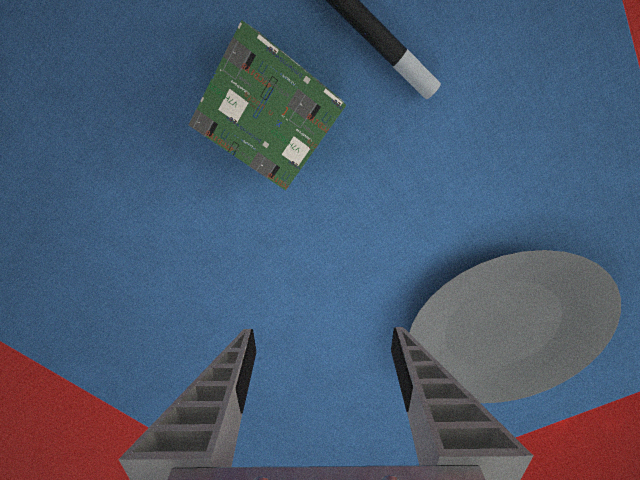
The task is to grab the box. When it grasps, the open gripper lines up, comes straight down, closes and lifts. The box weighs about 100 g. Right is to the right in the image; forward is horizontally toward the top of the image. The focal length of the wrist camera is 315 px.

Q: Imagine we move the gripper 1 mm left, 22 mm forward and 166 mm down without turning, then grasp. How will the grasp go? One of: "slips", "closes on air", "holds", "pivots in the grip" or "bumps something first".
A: bumps something first

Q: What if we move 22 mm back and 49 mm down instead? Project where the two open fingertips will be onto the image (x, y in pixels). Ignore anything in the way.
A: [272, 307] and [372, 305]

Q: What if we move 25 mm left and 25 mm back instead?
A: [207, 378] and [334, 376]

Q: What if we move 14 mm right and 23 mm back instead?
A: [289, 375] and [417, 374]

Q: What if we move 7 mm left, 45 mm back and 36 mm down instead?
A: [260, 350] and [360, 348]

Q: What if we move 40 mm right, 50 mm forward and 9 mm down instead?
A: [347, 230] and [502, 228]

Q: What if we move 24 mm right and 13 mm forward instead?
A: [307, 318] and [450, 316]

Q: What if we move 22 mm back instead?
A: [259, 374] and [387, 372]

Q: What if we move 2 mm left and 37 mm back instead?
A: [257, 394] and [379, 392]
